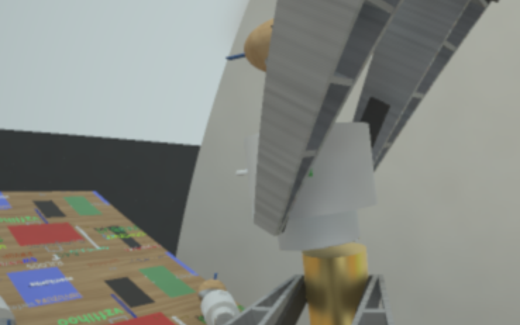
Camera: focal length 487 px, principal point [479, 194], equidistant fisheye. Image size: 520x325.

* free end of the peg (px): [334, 249]
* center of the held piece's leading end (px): [320, 243]
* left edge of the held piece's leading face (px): [279, 248]
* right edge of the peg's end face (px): [366, 247]
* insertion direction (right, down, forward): [0.02, 0.99, 0.13]
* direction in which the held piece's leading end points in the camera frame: [0.11, 0.99, 0.07]
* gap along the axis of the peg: 2.9 mm
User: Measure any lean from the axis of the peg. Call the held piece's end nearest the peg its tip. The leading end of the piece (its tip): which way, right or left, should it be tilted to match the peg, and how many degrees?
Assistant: Left, 4°
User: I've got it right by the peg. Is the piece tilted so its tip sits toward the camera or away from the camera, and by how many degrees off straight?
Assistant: Tip toward the camera, 5°
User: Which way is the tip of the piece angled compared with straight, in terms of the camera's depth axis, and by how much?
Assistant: Toward the camera, 5°
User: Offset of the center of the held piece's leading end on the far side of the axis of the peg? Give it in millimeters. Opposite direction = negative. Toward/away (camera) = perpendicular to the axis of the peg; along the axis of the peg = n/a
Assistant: -2.4
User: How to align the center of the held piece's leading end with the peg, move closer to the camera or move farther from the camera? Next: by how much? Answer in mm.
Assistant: 2.4 mm farther
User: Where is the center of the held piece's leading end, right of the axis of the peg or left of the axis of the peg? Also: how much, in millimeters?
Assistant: 4.0 mm left
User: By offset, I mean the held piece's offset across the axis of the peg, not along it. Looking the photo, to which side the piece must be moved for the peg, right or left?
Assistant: Right
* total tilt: 6 degrees
